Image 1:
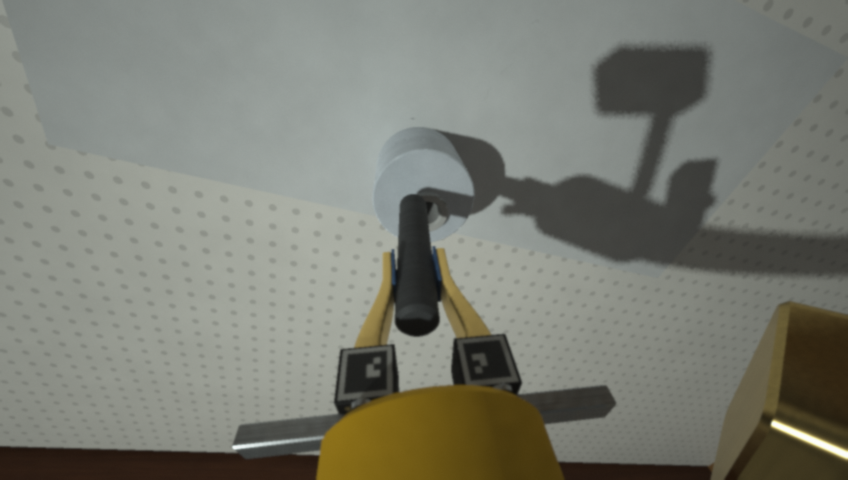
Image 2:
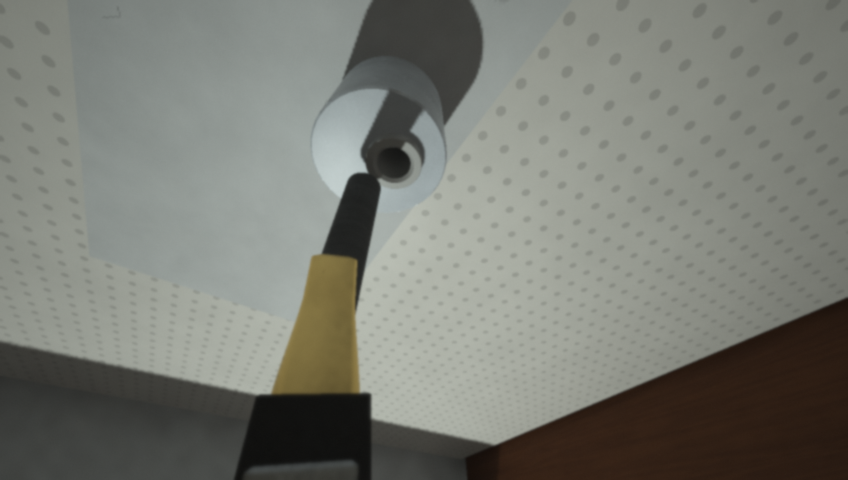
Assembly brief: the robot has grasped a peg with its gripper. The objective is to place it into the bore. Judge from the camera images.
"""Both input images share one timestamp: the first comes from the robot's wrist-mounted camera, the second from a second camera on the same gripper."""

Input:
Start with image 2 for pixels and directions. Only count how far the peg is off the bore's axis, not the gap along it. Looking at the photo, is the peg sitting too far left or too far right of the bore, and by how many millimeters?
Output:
Too far left, 11.7 mm
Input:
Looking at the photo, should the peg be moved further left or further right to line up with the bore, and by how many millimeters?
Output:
Further right, 11.7 mm
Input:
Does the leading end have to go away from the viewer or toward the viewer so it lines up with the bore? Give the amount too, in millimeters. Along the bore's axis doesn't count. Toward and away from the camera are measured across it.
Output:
9.7 mm toward
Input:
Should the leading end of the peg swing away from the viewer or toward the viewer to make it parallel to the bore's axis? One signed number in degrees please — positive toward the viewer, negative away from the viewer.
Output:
-2.0
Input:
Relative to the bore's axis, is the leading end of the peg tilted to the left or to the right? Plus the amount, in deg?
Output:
0.2° right
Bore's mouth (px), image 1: (427, 214)
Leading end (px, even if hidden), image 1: (412, 205)
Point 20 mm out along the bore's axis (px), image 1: (429, 229)
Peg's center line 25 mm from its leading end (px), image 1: (413, 224)
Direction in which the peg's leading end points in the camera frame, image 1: [-0.05, -0.53, 0.84]
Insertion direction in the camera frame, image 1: [-0.08, -0.53, 0.84]
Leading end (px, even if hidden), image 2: (364, 185)
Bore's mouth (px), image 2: (393, 165)
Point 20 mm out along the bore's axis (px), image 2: (390, 186)
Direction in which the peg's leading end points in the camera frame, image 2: [0.01, -0.68, 0.73]
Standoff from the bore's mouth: 9.2 mm
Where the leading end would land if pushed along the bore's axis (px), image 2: (367, 175)
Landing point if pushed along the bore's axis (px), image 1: (412, 198)
